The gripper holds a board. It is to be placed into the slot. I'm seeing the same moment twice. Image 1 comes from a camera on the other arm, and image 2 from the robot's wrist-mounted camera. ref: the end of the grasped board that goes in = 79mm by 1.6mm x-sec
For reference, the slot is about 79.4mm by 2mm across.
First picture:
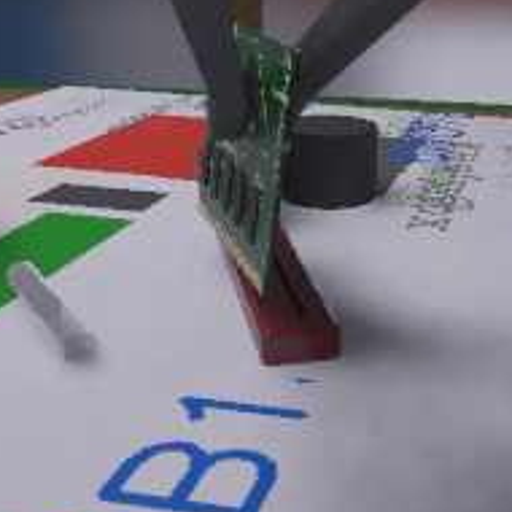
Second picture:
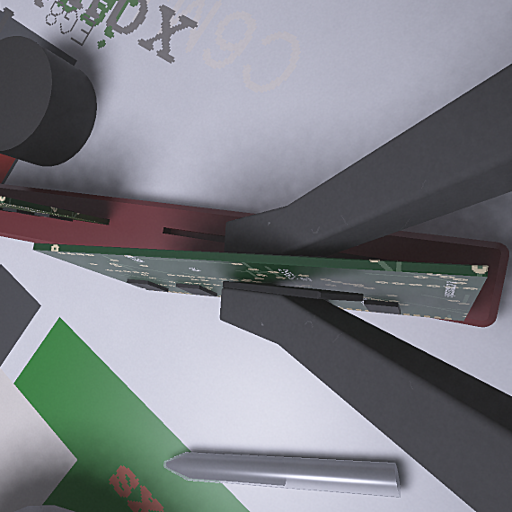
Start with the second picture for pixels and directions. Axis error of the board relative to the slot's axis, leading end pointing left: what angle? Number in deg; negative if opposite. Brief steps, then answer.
Leading end at (281, 300)
50 mm back along its center line: (227, 267)
If it were straight, that would be at (224, 303)
The difference has a component of 3.6 px right
At about 5.1 px/mm, that's 3.6 / 5.1 = 0.7 mm
Its rear end leans asin(0.7 / 50) = 1° that way, so its leading end points left
=> 1
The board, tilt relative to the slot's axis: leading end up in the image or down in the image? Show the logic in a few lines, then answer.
Leading end at (281, 300)
50 mm back along its center line: (227, 267)
If it were straight, that would be at (224, 303)
The difference has a component of 36.3 px up in the image
At about 5.1 px/mm, that's 36.3 / 5.1 = 7.1 mm
Its rear end leans asin(7.1 / 50) = 8° that way, so its leading end points down in the image
=> down
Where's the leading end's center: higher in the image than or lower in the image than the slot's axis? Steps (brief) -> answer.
Leading end at (281, 300), slot at (293, 249)
Gap along the axis ≈ 6.7 mm
Pushed straight in, it lands at (287, 300)
Its miss has a component of 50.5 px down in the image
Scale that way ≈ 3.57 px/mm
Offset = 50.5 / 3.57 = 14.1 mm
=> lower
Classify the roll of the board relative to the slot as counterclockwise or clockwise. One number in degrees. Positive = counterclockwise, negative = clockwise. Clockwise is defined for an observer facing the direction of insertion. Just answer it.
6
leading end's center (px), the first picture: (227, 246)
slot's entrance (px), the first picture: (276, 263)
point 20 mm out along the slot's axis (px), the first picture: (276, 199)
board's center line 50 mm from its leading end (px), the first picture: (249, 74)
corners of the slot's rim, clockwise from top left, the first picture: (253, 224), (259, 223), (306, 315), (298, 316)
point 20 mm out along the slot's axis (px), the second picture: (276, 244)
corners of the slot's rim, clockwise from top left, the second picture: (167, 227), (462, 270), (460, 278), (166, 233)
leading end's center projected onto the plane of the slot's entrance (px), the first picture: (228, 268)
